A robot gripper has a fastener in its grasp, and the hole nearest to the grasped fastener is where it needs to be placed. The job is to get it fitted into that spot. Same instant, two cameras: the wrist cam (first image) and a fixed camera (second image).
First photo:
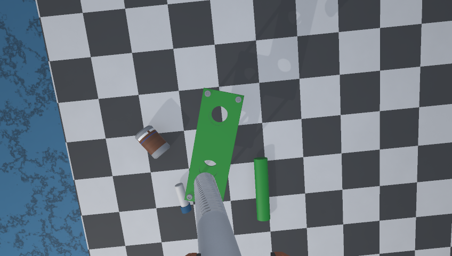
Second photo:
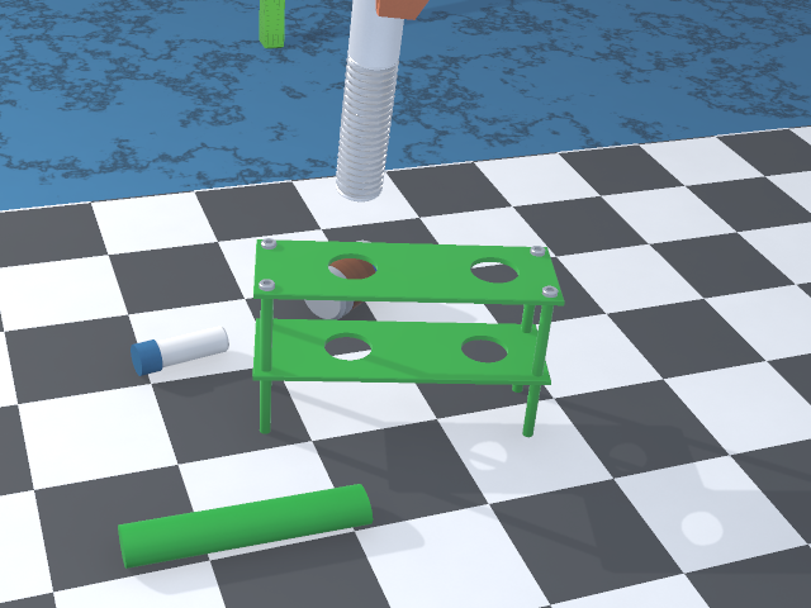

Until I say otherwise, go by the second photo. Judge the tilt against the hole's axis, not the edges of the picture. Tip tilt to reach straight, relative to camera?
11° toward the camera.
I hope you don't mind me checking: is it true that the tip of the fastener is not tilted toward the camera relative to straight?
Yes
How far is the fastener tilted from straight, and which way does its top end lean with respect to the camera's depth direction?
11 degrees, top end toward the camera
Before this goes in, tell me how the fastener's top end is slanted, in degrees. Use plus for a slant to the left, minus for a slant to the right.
-2°
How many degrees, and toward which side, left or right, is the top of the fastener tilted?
2 degrees, right
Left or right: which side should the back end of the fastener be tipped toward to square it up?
Left
